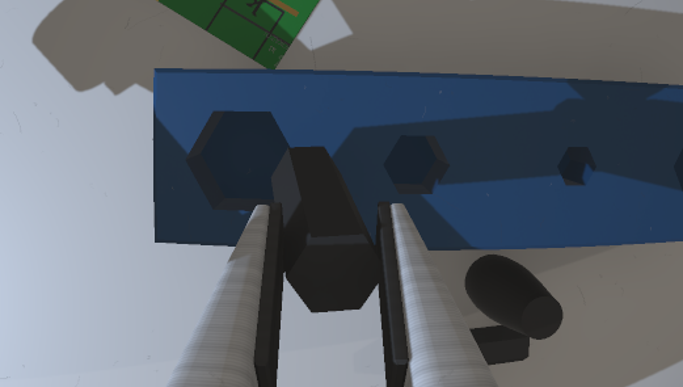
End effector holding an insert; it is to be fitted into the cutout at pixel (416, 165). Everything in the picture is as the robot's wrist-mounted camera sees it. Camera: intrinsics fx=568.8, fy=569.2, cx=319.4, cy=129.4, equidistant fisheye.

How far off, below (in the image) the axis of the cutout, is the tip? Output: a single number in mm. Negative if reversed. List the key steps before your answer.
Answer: Tip at (306, 175), cutout at (416, 165)
Gap along the axis ≈ 8.5 mm
Pushed straight in, it lands at (307, 171)
Its miss has a component of 6.1 px toward the bottom of the picture
Scale that way ≈ 3.93 px/mm
Offset = 6.1 / 3.93 = 1.6 mm
Answer: +1.6

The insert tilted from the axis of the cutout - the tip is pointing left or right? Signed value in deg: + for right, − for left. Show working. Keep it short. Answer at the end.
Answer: Tip at (306, 175)
30 mm back along its center line: (323, 232)
If it were straight, that would be at (300, 197)
The difference has a component of 23.3 px right
At about 5.34 px/mm, that's 23.3 / 5.34 = 4.4 mm
Its back end leans asin(4.4 / 30) = 8° that way, so its tip points left
Answer: -8

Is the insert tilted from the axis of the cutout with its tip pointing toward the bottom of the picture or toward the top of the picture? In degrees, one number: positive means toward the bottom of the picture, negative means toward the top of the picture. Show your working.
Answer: Tip at (306, 175)
30 mm back along its center line: (323, 232)
If it were straight, that would be at (300, 197)
The difference has a component of 36.0 px toward the bottom of the picture
At about 5.22 px/mm, that's 36.0 / 5.22 = 6.9 mm
Its back end leans asin(6.9 / 30) = 13° that way, so its tip points toward the top of the picture
Answer: -13

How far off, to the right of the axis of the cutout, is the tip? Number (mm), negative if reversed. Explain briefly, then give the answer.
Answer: Tip at (306, 175), cutout at (416, 165)
Gap along the axis ≈ 8.5 mm
Pushed straight in, it lands at (307, 171)
Its miss has a component of 109.5 px left
Scale that way ≈ 3.95 px/mm
Offset = 109.5 / 3.95 = 27.7 mm
Answer: -27.7

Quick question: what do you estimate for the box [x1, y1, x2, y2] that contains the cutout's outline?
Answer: [385, 135, 448, 194]

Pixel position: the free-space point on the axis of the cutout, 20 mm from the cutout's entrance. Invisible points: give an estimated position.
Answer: (430, 175)

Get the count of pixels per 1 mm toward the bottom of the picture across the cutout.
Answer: 3.9

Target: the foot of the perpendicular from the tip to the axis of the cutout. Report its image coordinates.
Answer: (422, 169)
